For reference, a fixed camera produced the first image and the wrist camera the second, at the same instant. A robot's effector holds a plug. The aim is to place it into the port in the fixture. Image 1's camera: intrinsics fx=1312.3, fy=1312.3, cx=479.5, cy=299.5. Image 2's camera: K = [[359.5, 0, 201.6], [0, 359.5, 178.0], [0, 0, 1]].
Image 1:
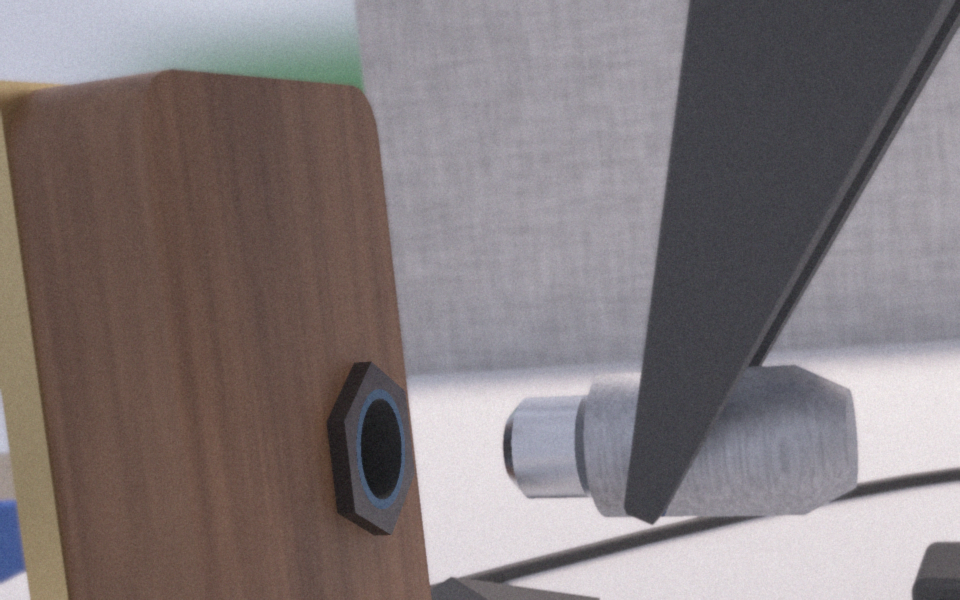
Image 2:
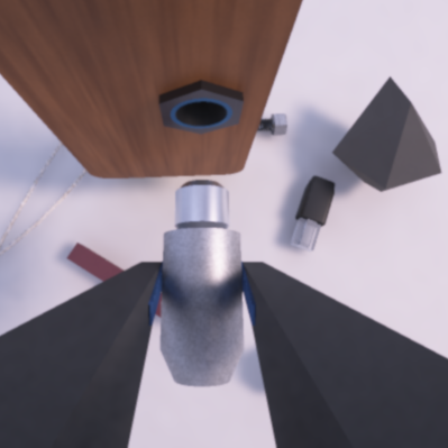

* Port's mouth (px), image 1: (381, 448)
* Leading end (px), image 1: (515, 448)
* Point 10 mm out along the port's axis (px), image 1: (441, 446)
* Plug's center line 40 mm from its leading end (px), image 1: (785, 440)
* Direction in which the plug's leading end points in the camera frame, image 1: [-0.93, 0.07, 0.37]
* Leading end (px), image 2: (202, 185)
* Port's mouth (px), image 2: (201, 114)
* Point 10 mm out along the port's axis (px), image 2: (202, 145)
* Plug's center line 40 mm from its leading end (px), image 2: (202, 339)
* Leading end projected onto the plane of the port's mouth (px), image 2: (199, 115)
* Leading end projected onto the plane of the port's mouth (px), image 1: (380, 453)
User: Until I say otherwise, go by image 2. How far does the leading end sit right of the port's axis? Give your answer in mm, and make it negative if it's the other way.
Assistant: -1
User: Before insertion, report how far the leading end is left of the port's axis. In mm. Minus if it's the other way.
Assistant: 1
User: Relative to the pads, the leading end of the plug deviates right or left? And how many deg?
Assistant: 0°
